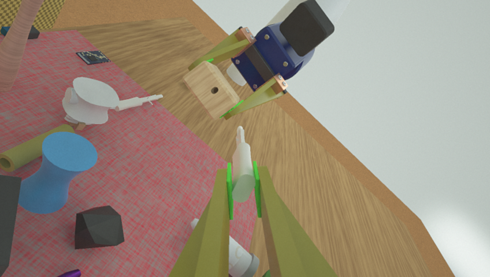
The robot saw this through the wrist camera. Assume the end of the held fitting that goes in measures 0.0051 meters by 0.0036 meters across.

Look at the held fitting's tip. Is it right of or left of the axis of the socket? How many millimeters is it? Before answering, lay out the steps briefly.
Tip at [239, 129], socket at [214, 90]
Gap along the axis ≈ 4.1 mm
Pushed straight in, it lands at [239, 128]
Its miss has a component of 24.8 px right
Scale that way ≈ 1.35 px/mm
Offset = 24.8 / 1.35 = 18.4 mm
Answer: Right, 18.4 mm
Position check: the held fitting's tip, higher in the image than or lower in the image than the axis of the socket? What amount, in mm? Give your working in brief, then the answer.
Tip at [239, 129], socket at [214, 90]
Gap along the axis ≈ 4.1 mm
Pushed straight in, it lands at [239, 128]
Its miss has a component of 37.9 px down in the image
Scale that way ≈ 1.35 px/mm
Offset = 37.9 / 1.35 = 28.1 mm
Answer: Lower, 28.1 mm
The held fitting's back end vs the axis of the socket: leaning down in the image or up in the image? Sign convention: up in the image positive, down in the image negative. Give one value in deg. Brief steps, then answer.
Tip at [239, 129]
50 mm back along its center line: [241, 151]
If it were straight, that would be at [234, 142]
The difference has a component of 8.4 px down in the image
At about 1.74 px/mm, that's 8.4 / 1.74 = 4.8 mm
Its back end leans asin(4.8 / 50) = 6° that way, so its tip points up in the image
Answer: -6
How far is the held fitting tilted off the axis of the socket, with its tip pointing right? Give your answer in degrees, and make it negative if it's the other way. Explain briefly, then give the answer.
Tip at [239, 129]
50 mm back along its center line: [241, 151]
If it were straight, that would be at [234, 142]
The difference has a component of 6.7 px right
At about 1.78 px/mm, that's 6.7 / 1.78 = 3.8 mm
Its back end leans asin(3.8 / 50) = 4° that way, so its tip points left
Answer: -4
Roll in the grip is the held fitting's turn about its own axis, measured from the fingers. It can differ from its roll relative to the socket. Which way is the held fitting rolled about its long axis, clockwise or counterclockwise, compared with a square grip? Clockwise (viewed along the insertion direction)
Clockwise
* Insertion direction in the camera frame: [0.04, -0.19, 0.98]
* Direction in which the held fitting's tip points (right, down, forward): [-0.03, -0.28, 0.96]
